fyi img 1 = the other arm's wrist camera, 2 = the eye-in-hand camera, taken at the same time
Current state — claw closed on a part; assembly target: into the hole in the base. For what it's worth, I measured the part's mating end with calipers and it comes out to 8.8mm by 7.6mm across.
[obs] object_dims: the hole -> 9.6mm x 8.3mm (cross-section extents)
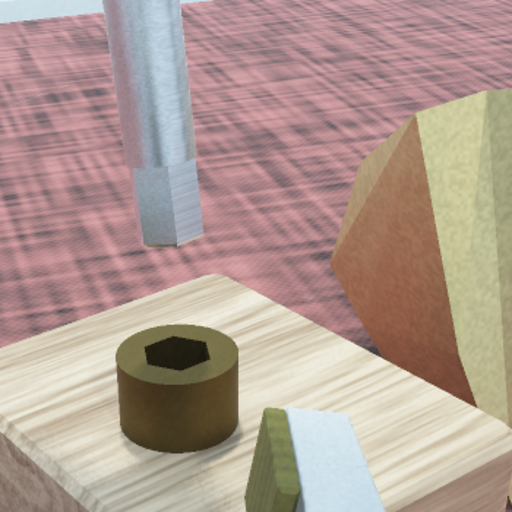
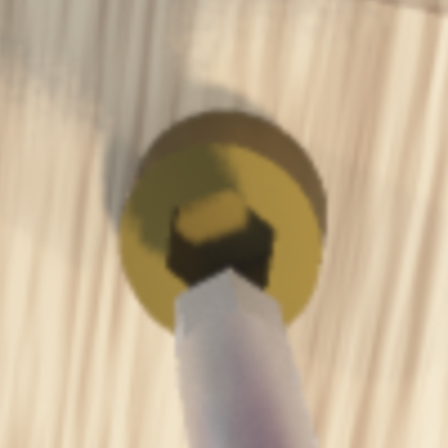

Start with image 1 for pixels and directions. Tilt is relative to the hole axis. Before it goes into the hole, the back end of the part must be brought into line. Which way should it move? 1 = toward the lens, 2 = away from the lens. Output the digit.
1
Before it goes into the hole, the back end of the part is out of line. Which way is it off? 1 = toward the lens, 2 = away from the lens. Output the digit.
2
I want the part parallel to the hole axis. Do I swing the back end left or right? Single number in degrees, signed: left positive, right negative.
-5
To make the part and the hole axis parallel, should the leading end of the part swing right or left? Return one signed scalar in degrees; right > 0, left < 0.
-5
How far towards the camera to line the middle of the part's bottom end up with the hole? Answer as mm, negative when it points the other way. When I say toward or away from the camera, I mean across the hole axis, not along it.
2
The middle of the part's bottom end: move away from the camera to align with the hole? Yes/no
No
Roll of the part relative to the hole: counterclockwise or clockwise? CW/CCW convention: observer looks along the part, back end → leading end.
Counterclockwise
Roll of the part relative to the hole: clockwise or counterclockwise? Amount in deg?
5° counterclockwise
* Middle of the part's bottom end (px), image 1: x=171, y=238
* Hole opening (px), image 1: x=176, y=353
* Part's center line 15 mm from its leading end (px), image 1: x=155, y=116
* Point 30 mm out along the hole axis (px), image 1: x=169, y=127
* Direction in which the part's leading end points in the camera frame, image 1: [0.14, 0.88, 0.46]
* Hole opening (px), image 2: x=220, y=249
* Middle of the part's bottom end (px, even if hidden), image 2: x=225, y=324
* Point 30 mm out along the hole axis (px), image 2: x=190, y=374
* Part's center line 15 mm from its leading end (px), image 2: x=241, y=396
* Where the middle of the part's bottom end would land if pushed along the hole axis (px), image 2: x=239, y=263
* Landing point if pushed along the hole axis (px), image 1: x=174, y=346
